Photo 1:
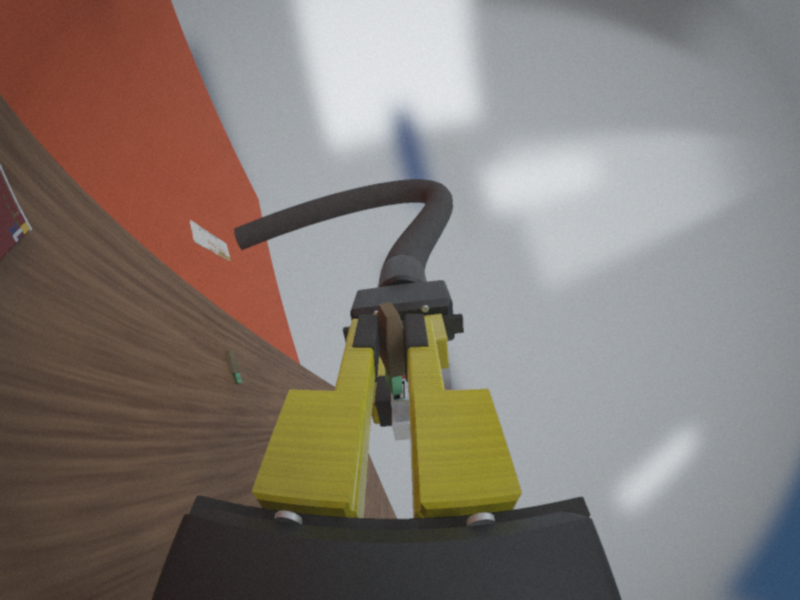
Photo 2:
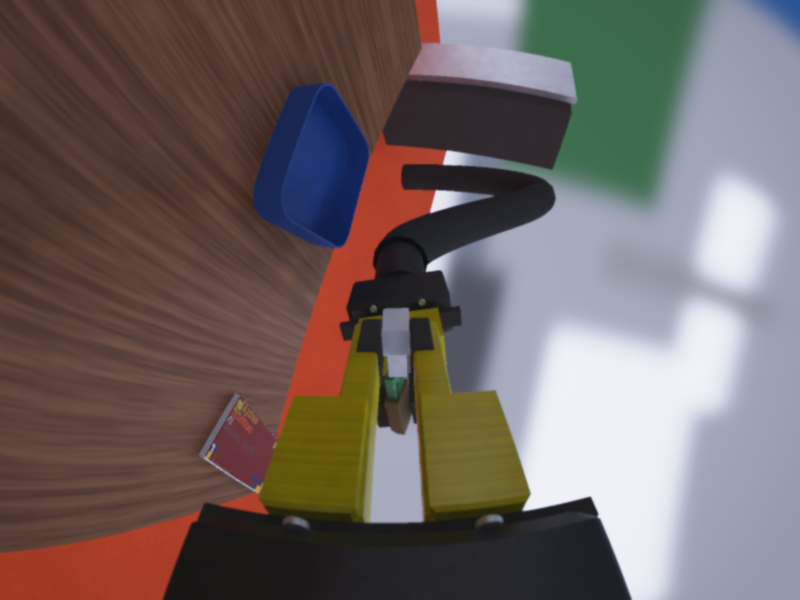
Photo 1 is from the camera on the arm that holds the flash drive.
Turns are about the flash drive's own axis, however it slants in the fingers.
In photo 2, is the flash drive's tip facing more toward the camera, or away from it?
Toward
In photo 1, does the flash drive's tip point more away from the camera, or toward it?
Away
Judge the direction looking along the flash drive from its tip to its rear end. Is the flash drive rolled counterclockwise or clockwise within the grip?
Clockwise
